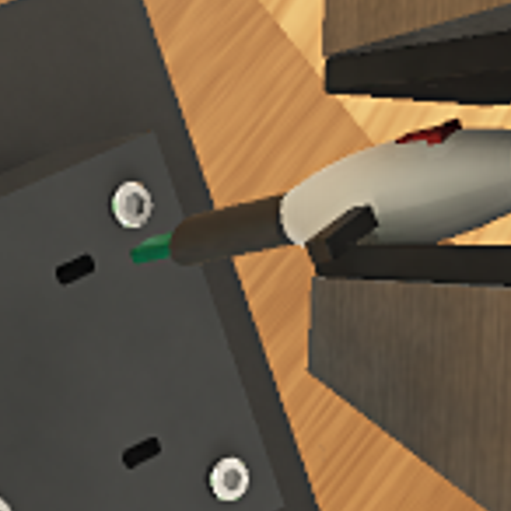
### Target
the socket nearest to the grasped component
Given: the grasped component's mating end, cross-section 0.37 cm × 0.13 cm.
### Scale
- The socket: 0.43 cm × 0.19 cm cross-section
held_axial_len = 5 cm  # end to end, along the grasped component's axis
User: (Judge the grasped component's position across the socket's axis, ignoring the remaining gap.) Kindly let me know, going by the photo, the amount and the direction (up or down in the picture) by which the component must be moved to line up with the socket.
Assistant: Down, 1.4 mm
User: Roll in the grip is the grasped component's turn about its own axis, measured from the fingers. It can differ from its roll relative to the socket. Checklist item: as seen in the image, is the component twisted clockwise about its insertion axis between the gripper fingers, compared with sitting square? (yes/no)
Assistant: No
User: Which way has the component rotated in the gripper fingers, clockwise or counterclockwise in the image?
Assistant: Counterclockwise
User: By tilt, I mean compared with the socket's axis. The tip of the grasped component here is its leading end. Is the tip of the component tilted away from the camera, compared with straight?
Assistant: No
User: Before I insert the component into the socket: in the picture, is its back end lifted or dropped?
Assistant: Lifted
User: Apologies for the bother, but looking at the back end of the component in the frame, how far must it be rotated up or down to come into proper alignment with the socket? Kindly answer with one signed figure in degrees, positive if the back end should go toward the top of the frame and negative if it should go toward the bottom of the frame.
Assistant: -7.7°
